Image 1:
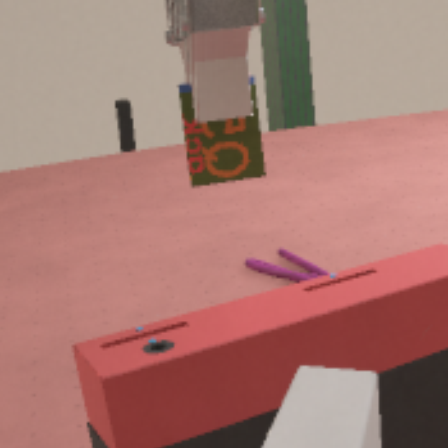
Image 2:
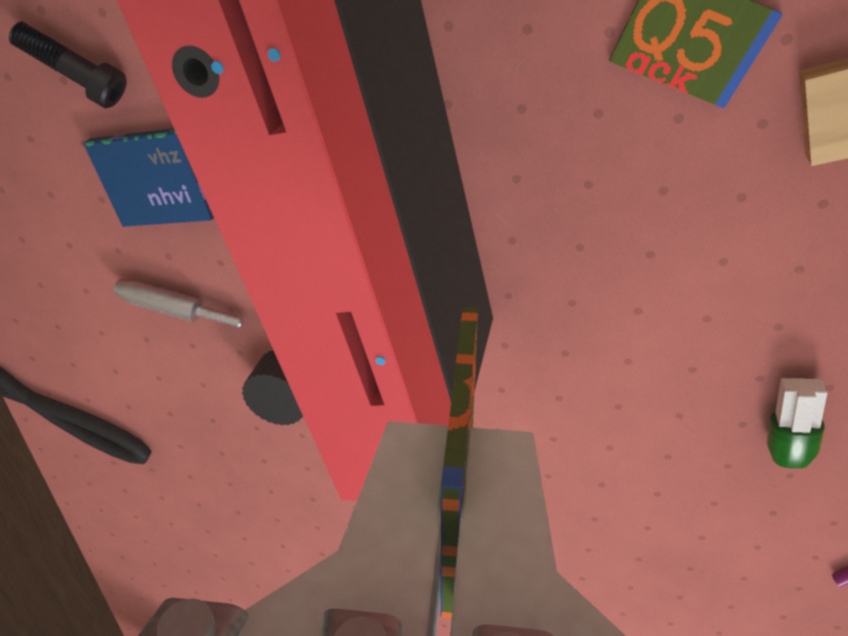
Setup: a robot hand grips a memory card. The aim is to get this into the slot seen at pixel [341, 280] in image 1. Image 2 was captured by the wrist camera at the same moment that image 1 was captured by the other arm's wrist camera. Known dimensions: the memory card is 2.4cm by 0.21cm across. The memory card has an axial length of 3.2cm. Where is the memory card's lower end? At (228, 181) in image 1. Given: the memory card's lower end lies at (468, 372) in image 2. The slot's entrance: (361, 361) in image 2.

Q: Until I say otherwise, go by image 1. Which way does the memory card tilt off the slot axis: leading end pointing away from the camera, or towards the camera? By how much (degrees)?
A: 6 degrees towards
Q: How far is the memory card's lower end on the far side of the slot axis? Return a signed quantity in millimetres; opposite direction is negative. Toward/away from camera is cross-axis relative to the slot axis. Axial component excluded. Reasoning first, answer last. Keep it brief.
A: Image 1: leading end at (228, 181), slot at (341, 280)
Image 2: leading end at (468, 372), slot at (361, 361)
Let g be the gap along the axis, d the offset away from image 1's camera, and s the offset to the right in image 1
s ≈ -31.5 mm
In image 1 it looks 33.6 mm out along the axis: 0.95 g + 0.32 d + 0.02 s = 33.6
In image 2 it looks 15.1 mm across the axis (right is positive): 0.98 d + 0.18 s = 15.1
Solving: g = 28.9 mm, d = 21.2 mm
Answer: 21.2
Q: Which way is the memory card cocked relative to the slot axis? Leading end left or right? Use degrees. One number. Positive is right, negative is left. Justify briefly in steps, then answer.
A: Leading end at (228, 181)
10 mm back along its center line: (224, 149)
If it were straight, that would be at (225, 150)
The difference has a component of 0.8 px left
At about 3.17 px/mm, that's 0.8 / 3.17 = 0.3 mm
Its back end leans asin(0.3 / 10) = 2° that way, so its leading end points right
Answer: 2
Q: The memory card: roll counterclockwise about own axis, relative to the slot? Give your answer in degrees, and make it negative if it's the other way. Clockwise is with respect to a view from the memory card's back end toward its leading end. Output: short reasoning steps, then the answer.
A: Across its leading end, its midline runs from (191, 187) to (265, 176)
Matched to the slot, that would run from (193, 187) to (262, 175)
So it's rolled about 14° clockwise
Answer: -14
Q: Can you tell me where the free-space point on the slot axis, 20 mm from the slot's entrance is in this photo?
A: (335, 215)
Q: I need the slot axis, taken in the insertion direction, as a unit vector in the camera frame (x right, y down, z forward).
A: [0.06, 0.96, 0.28]
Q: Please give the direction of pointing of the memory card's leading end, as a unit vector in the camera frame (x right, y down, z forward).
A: [0.10, 0.98, 0.18]
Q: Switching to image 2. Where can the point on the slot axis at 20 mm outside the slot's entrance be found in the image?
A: (329, 426)
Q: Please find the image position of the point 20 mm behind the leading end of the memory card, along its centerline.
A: (458, 476)
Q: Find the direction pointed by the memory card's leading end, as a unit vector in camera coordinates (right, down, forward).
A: [0.12, -0.58, 0.81]
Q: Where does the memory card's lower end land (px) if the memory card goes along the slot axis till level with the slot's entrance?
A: (496, 272)
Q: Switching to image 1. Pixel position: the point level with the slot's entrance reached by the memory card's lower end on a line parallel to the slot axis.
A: (238, 269)
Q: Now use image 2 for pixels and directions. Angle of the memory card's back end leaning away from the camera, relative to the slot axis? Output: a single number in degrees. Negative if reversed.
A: -2
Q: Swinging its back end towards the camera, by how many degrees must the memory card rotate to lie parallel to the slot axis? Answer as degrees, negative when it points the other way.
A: -2
